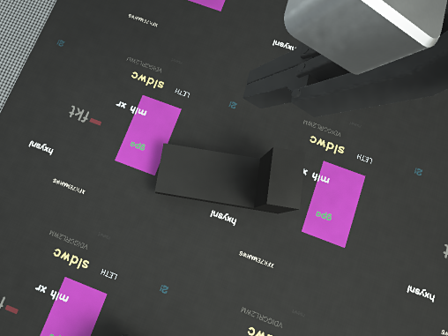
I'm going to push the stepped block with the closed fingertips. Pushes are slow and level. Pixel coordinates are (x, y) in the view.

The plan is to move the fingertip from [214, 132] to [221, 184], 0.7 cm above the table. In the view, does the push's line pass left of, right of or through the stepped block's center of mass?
Left of it

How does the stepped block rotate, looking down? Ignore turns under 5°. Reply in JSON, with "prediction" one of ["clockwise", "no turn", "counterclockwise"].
{"prediction": "counterclockwise"}
